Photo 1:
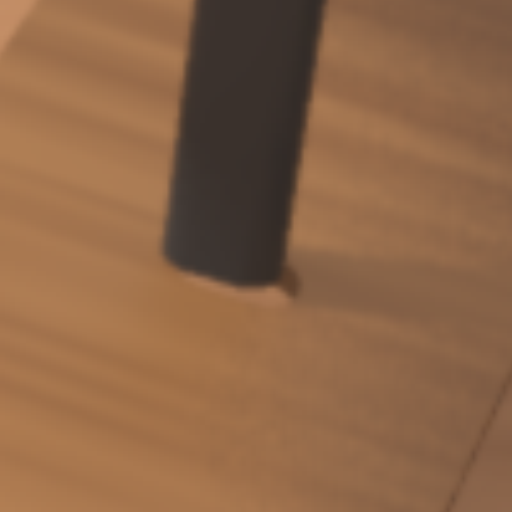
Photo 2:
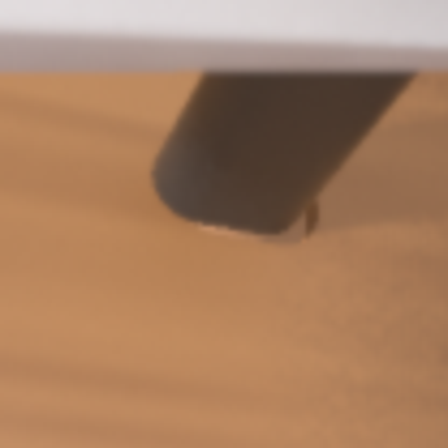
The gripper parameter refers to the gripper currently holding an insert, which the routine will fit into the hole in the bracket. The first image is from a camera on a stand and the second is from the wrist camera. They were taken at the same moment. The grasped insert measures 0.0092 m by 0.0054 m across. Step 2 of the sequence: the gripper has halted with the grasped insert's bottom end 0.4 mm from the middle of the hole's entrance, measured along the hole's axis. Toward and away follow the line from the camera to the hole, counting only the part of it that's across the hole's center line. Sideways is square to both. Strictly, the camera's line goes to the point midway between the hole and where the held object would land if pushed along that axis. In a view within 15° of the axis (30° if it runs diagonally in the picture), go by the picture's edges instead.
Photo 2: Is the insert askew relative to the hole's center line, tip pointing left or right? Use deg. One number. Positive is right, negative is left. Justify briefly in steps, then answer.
Tip at [227, 190]
20 mm back along its center line: [303, 79]
If it were straight, that would be at [324, 85]
The difference has a component of 22.1 px left
At about 18.74 px/mm, that's 22.1 / 18.74 = 1.2 mm
Its top leans asin(1.2 / 20) = 3° that way, so its tip points right
Final answer: +3
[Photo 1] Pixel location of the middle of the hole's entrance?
[236, 271]
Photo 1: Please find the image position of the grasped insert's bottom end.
[221, 262]
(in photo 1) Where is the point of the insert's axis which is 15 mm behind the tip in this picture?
[244, 105]
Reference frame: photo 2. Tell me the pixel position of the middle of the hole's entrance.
[244, 195]
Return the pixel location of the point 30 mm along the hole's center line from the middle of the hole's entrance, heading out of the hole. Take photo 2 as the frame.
[405, 28]
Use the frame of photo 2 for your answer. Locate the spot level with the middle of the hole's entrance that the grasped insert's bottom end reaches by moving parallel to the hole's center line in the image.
[225, 192]
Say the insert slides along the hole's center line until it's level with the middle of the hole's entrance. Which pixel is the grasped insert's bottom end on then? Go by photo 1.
[220, 266]
